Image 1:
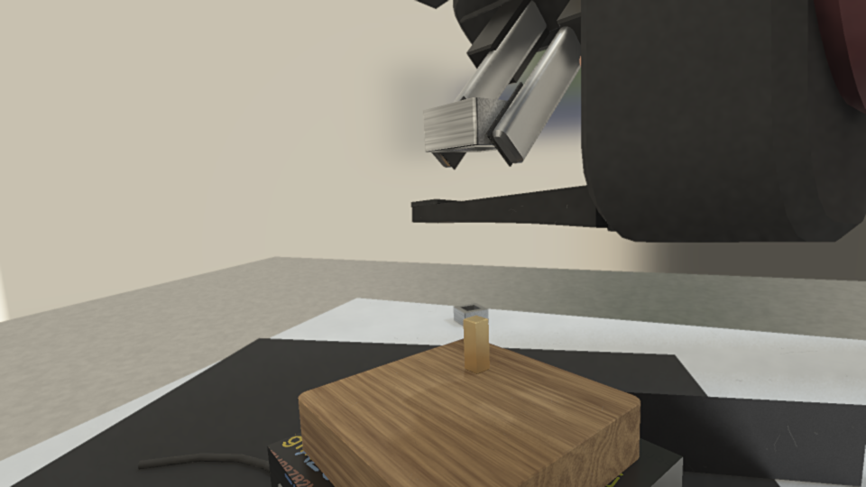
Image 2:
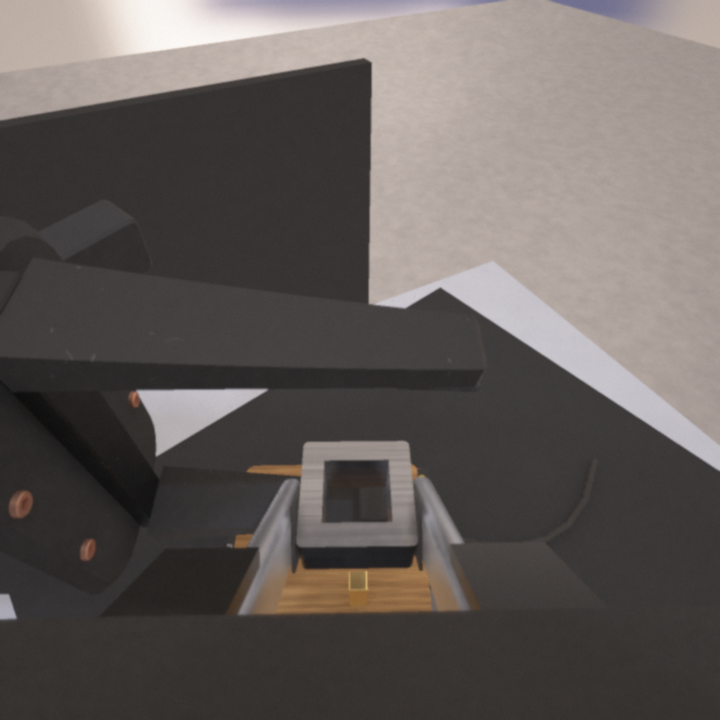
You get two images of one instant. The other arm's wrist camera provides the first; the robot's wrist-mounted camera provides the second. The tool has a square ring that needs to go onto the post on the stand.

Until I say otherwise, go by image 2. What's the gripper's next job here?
It's lined up and straight, so slide it straight on.
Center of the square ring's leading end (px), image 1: (477, 149)
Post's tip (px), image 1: (475, 318)
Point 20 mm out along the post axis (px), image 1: (474, 267)
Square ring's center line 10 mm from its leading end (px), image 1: (476, 121)
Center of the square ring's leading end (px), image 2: (356, 515)
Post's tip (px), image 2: (357, 580)
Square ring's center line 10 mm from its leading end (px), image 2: (356, 499)
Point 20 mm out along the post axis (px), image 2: (357, 561)
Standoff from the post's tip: 64.3 mm
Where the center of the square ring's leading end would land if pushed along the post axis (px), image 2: (358, 590)
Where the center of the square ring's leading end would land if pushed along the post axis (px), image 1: (482, 316)
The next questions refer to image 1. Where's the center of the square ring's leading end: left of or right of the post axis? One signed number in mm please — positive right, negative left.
2.5
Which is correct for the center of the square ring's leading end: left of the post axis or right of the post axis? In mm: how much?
2.5 mm right
